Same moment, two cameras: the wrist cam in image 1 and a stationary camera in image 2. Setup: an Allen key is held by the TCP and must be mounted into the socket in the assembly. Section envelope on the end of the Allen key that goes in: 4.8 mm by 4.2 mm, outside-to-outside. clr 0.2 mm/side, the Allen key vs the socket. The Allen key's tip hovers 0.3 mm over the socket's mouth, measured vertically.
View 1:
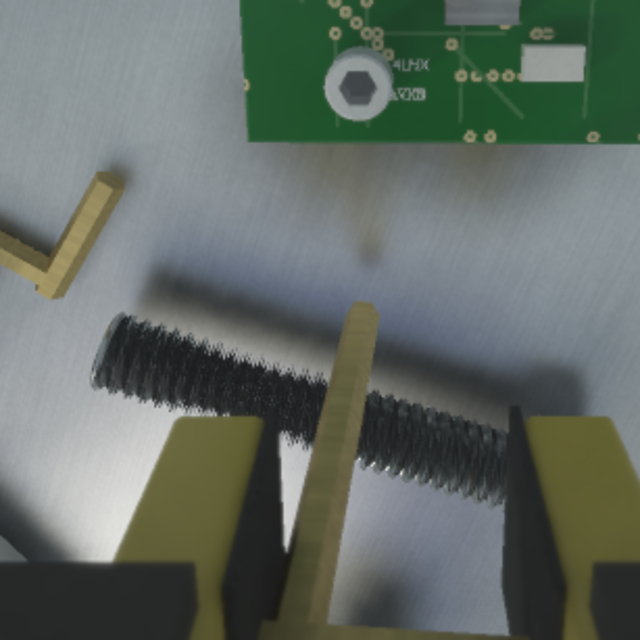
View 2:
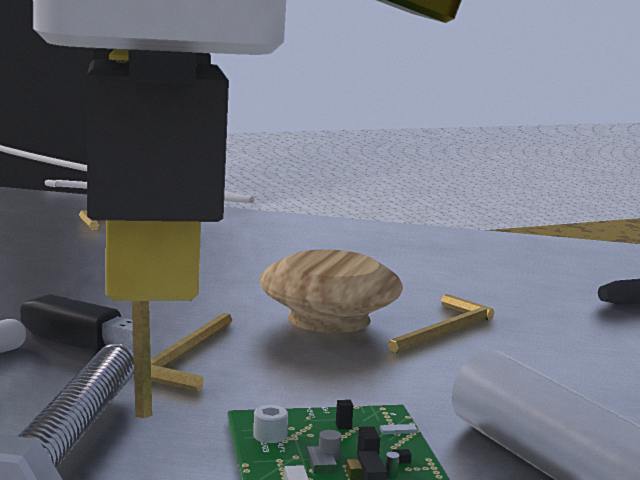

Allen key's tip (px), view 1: (363, 313)
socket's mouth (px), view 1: (358, 88)
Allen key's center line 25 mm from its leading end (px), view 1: (339, 425)
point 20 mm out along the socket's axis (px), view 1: (346, 126)
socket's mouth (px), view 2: (271, 411)
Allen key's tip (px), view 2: (143, 415)
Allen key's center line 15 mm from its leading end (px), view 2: (142, 359)
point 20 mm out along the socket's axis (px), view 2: (274, 339)
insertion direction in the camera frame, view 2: [-0.05, 0.96, 0.26]
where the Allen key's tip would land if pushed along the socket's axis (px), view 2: (143, 416)
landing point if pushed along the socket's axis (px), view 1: (363, 312)
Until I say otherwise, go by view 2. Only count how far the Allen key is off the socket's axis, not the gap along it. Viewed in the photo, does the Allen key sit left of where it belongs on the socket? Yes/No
Yes
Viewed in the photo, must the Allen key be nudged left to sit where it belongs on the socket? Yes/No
No
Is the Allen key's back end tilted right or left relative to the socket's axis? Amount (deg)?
2° left
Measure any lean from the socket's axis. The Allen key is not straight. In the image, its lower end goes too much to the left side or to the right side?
right
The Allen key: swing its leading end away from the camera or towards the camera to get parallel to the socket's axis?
away
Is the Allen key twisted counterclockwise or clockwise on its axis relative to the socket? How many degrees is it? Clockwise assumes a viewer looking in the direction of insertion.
0°
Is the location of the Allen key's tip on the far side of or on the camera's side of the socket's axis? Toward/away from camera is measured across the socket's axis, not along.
camera's side
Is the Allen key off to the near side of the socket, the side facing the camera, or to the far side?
near
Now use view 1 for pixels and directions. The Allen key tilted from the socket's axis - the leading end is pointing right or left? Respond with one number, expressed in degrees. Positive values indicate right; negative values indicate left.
3
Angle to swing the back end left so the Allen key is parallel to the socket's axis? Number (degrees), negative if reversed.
-3
